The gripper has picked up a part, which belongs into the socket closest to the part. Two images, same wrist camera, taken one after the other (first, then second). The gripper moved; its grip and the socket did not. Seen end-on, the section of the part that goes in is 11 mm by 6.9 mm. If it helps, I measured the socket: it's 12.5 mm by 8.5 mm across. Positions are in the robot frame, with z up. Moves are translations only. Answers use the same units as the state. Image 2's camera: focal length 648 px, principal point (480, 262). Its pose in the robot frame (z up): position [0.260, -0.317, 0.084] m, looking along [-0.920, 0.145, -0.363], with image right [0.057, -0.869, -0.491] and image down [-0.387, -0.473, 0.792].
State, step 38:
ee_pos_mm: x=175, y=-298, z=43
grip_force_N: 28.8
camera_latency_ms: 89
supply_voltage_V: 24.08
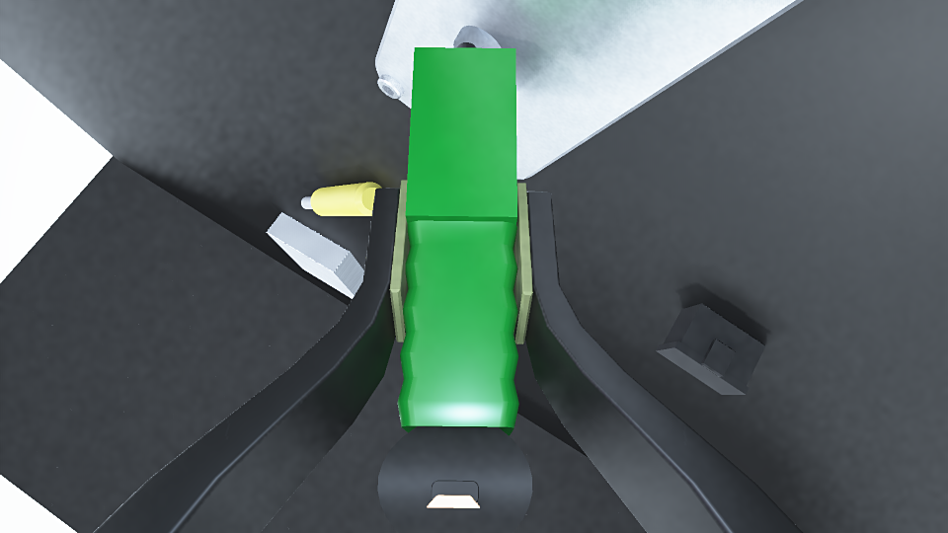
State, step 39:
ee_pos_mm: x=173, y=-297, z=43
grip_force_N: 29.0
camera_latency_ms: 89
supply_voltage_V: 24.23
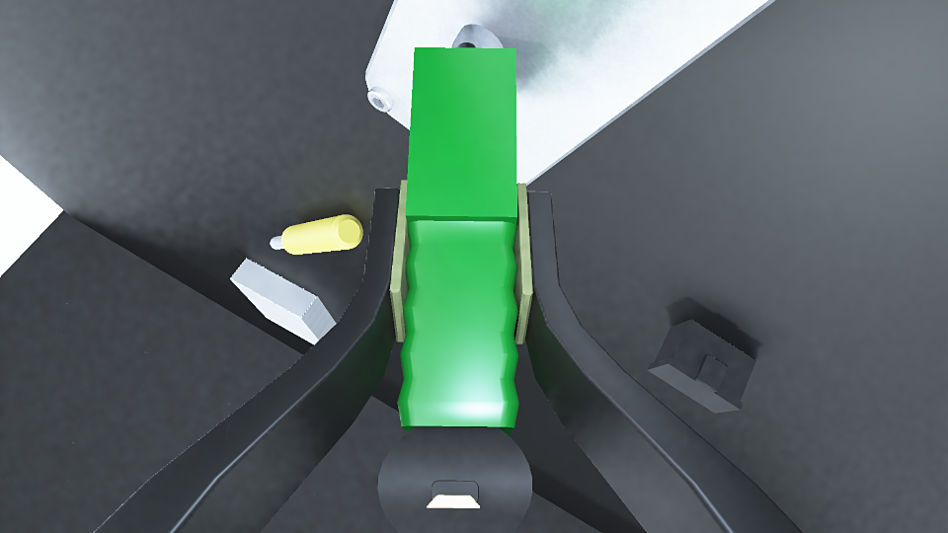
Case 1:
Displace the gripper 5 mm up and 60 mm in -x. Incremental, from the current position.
x=-60, y=0, z=5
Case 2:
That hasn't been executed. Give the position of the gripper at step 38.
x=175, y=-298, z=43
